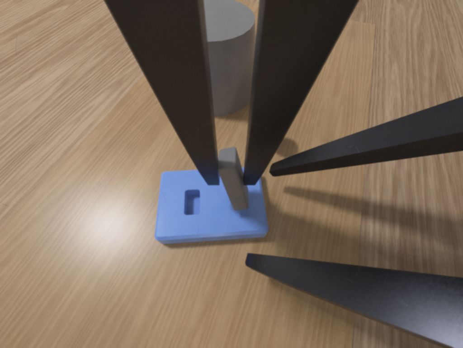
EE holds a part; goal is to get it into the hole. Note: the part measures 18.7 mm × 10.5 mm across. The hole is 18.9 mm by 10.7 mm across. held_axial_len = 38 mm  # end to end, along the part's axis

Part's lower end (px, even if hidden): (241, 199)
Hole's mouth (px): (192, 201)
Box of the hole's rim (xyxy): [184, 189, 199, 215]
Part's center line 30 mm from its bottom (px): (230, 167)
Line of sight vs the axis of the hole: 25 degrees
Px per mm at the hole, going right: 1.4
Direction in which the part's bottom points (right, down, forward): [0.25, 0.71, 0.66]
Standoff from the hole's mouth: 5.9 mm
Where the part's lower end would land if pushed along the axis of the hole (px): (240, 202)
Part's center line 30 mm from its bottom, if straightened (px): (243, 177)

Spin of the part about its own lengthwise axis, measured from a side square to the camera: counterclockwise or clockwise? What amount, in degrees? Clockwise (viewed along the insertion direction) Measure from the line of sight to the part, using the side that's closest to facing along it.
Clockwise, 15 degrees

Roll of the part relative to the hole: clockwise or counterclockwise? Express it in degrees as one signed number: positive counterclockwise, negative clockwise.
-4

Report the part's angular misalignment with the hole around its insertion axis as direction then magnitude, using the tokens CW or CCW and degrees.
CW 4

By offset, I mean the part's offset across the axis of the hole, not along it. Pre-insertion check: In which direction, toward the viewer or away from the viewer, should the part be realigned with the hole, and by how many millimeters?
Away from the viewer, 6.1 mm

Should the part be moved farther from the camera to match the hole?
Yes

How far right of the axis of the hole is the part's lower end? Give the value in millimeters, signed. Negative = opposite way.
33.8

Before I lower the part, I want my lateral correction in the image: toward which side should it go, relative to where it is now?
The left.

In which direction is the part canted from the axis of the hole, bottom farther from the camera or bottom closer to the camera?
Closer

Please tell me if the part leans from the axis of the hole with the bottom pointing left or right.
Right

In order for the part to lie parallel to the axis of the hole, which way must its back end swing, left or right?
Right
